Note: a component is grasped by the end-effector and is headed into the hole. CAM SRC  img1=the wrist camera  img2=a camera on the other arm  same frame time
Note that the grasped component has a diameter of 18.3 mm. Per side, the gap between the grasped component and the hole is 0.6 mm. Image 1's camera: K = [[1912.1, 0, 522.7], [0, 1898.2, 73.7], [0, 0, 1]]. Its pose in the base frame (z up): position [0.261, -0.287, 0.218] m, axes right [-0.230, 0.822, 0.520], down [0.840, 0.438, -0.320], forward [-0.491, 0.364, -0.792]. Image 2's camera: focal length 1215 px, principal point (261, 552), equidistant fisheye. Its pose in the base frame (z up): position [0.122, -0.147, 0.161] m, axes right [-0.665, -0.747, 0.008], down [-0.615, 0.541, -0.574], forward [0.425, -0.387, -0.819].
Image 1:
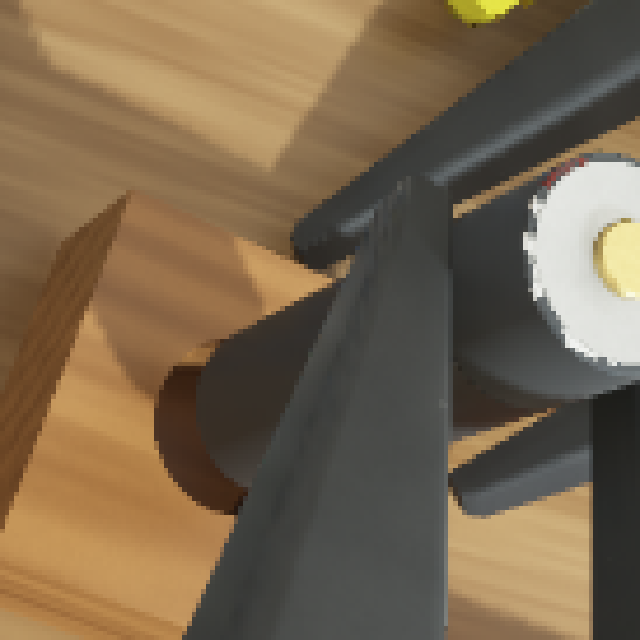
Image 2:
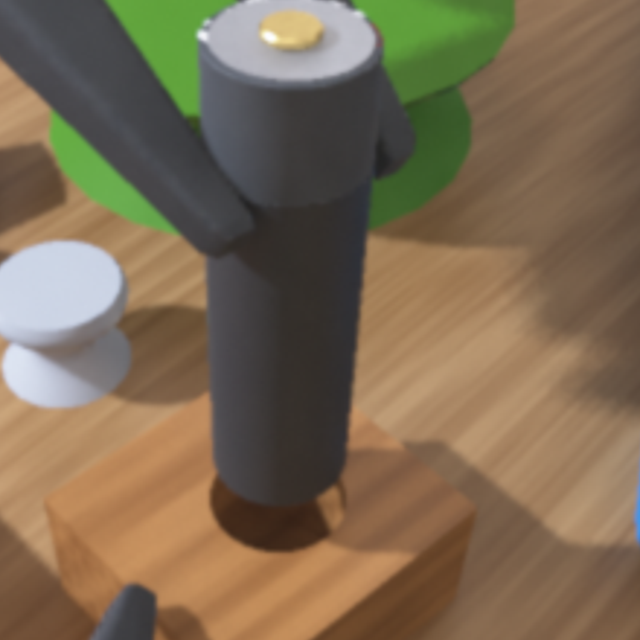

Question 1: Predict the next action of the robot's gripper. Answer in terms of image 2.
It's lined up and straight, so guide it straight in.
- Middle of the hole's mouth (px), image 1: (239, 425)
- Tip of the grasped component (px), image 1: (275, 409)
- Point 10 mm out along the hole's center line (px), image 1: (277, 409)
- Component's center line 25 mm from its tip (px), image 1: (386, 362)
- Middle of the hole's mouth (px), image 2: (277, 496)
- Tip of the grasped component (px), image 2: (279, 454)
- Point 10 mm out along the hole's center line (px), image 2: (279, 451)
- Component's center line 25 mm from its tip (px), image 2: (283, 322)
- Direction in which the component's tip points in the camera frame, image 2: [-0.01, 0.57, 0.82]
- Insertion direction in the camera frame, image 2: [-0.01, 0.57, 0.82]
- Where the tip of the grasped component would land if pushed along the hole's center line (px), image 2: (278, 496)
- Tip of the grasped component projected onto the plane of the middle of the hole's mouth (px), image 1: (238, 425)

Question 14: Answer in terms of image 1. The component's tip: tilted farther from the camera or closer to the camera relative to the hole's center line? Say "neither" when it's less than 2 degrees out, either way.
neither
